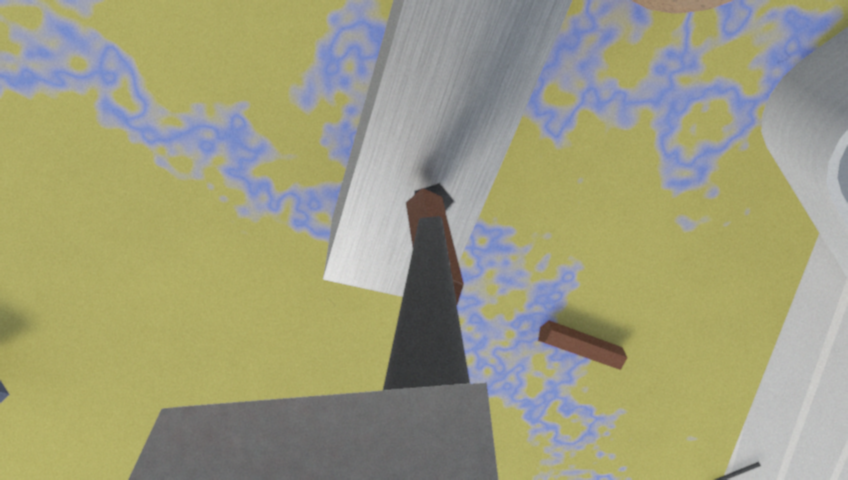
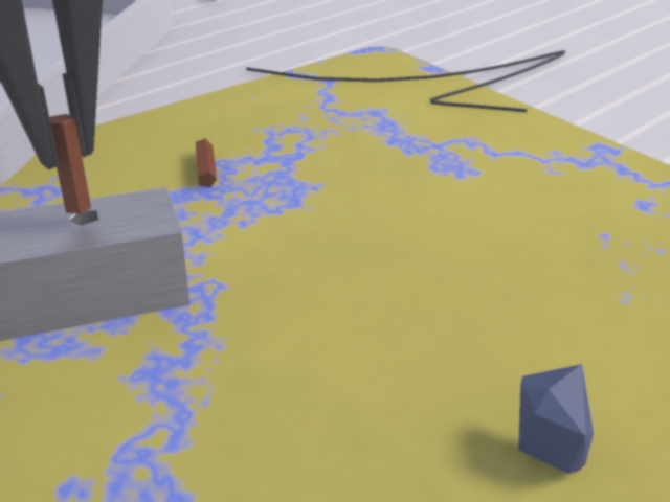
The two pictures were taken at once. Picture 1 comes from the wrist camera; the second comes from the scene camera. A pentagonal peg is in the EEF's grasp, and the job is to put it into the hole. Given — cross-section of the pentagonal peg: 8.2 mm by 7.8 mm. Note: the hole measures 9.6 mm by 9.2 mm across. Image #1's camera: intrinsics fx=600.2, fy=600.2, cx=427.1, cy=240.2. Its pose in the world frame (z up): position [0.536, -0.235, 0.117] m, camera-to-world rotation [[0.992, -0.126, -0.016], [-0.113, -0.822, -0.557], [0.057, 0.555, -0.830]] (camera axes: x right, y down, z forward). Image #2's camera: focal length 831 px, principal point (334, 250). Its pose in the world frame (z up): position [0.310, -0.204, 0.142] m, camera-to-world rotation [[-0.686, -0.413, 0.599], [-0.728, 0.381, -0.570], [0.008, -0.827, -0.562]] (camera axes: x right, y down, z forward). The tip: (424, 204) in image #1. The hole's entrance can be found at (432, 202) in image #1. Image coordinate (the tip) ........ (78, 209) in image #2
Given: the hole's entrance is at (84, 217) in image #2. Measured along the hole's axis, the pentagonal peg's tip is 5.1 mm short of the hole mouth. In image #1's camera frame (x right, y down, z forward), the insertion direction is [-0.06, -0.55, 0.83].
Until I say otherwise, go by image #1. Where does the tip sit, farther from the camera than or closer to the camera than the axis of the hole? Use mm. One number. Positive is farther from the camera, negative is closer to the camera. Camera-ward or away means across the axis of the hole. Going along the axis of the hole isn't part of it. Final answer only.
-3
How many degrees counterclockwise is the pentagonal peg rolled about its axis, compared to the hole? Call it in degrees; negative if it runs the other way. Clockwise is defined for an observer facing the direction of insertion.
+24
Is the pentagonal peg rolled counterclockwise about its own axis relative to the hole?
yes
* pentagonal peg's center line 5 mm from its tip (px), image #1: (426, 216)
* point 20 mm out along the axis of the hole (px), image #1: (439, 251)
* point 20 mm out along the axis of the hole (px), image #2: (74, 163)
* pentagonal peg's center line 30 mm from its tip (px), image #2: (61, 122)
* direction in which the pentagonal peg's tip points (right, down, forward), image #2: [0.01, 0.85, 0.52]
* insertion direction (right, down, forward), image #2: [-0.01, 0.83, 0.56]
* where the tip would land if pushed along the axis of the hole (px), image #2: (80, 222)
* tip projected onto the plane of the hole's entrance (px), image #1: (423, 193)
